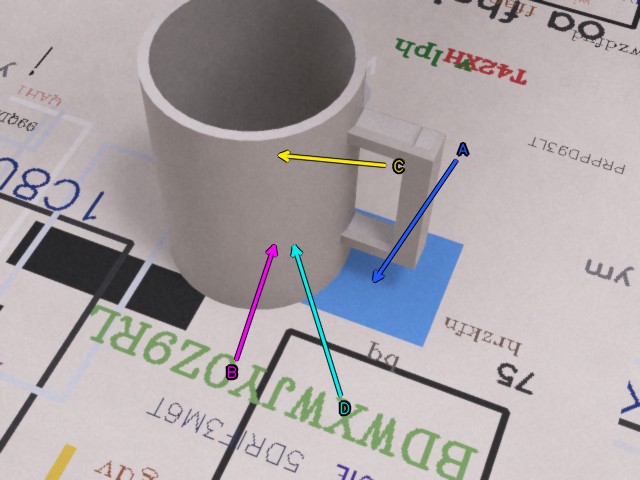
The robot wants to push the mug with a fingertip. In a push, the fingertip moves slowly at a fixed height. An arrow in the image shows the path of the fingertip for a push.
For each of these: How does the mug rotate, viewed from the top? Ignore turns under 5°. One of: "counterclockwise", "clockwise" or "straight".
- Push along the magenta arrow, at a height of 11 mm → straight
